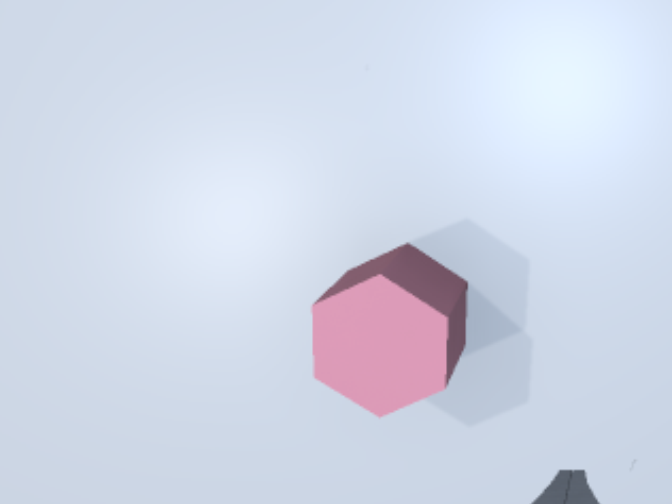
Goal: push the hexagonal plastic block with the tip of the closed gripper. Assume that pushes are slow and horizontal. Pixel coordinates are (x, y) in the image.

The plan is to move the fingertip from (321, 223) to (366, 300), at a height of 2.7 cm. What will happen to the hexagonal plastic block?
It slides along with almost no turn.
